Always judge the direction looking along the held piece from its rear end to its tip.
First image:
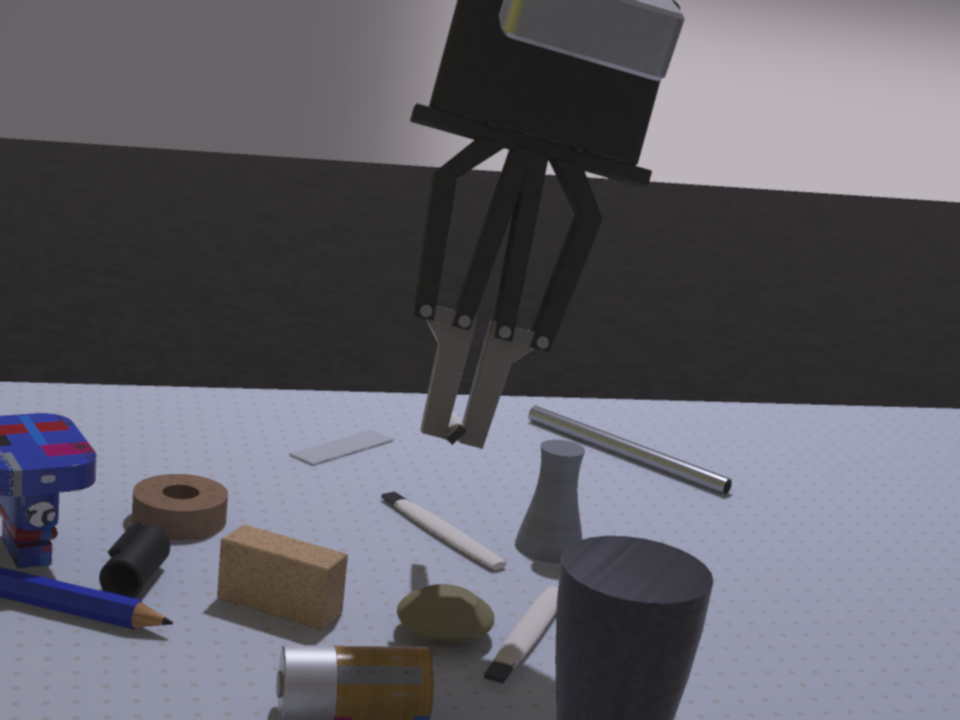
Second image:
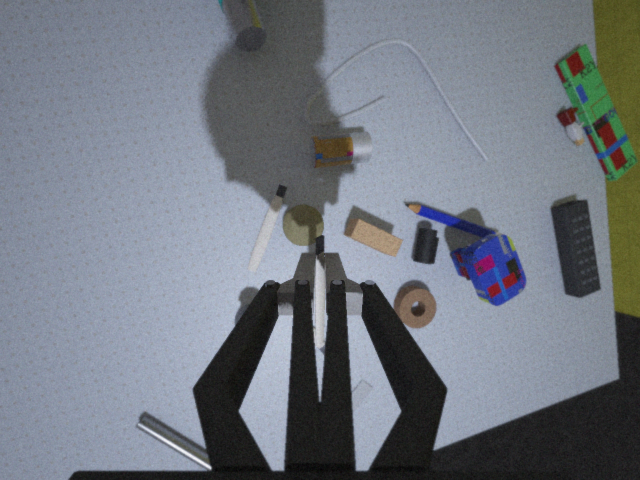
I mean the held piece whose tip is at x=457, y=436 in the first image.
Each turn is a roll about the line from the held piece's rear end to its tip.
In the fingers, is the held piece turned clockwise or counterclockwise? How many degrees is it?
counterclockwise, 31°
